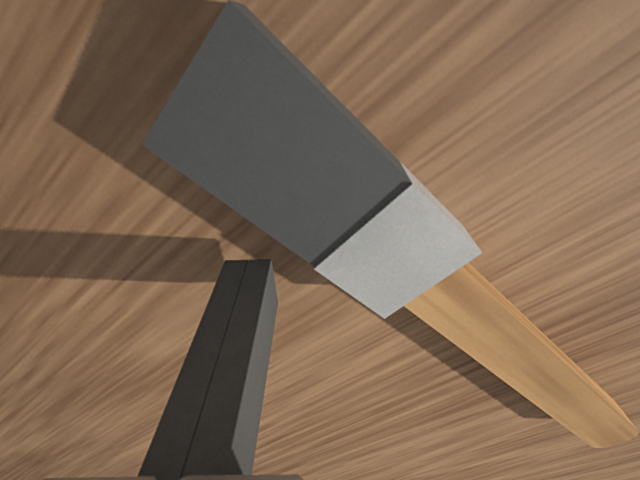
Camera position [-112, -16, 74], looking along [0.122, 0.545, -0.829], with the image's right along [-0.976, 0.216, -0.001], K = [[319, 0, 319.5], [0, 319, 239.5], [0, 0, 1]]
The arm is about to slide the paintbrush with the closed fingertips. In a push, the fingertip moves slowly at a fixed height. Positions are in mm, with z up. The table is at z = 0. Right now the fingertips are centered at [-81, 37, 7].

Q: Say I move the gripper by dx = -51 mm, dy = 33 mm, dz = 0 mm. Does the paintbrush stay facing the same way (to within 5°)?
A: Yes.
